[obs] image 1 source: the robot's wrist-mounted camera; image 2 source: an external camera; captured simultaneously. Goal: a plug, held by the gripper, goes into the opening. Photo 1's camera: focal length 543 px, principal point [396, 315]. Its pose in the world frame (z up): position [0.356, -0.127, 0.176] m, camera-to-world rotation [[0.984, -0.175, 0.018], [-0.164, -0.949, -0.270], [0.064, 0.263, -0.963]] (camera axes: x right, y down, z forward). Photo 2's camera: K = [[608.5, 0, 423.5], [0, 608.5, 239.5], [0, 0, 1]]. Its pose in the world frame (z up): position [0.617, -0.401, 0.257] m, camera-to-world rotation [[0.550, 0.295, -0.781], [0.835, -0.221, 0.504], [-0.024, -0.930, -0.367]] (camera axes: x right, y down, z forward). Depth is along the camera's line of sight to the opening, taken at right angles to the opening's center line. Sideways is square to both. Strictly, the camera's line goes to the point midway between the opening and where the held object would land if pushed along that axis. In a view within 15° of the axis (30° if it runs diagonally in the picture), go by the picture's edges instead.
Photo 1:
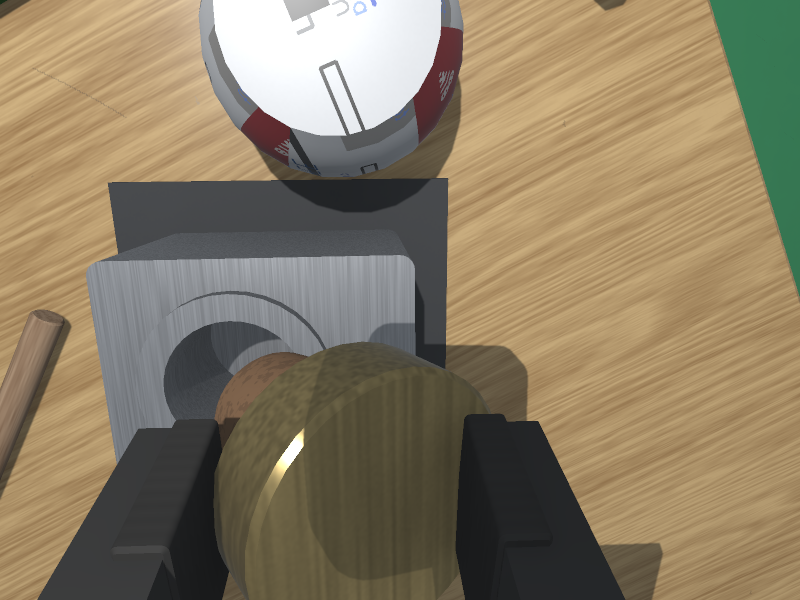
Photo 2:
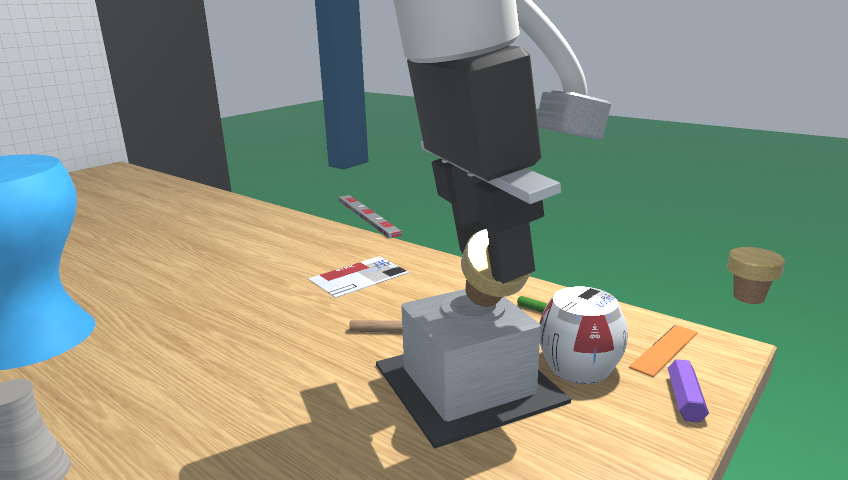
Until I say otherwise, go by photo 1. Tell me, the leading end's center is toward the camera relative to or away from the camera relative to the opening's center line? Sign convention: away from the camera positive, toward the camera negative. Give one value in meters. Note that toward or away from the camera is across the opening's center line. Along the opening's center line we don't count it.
-0.006
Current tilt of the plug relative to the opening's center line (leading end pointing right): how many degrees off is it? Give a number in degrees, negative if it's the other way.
-29
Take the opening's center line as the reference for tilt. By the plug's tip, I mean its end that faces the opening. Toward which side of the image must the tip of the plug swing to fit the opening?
Right
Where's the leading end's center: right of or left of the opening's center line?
right
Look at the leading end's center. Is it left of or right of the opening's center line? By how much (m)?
right, 0.010 m
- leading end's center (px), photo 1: [276, 411]
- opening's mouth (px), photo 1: [235, 388]
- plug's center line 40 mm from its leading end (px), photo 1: [392, 512]
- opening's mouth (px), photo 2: [473, 305]
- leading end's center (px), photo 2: [483, 291]
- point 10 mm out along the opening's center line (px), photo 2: [473, 292]
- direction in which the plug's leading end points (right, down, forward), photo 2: [-0.19, 0.61, 0.77]
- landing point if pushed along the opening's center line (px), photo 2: [482, 311]
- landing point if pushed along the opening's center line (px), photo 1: [286, 381]
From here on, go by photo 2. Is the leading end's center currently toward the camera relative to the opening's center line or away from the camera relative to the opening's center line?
toward
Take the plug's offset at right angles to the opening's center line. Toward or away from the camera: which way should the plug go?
Away from the camera
